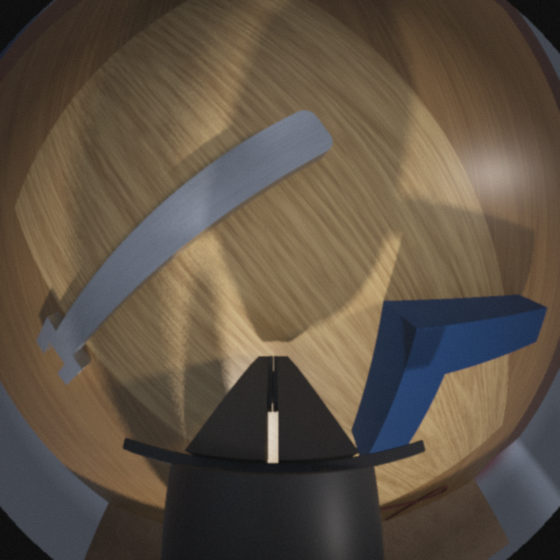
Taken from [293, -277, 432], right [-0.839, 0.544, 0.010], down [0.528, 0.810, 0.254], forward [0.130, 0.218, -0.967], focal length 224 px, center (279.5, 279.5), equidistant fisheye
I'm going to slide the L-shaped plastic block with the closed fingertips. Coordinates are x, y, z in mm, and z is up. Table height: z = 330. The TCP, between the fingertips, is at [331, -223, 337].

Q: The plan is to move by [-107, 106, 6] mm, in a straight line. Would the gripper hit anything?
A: Yes

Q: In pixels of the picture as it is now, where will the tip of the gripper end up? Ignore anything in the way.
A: [473, 374]

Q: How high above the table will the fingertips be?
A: 13 mm
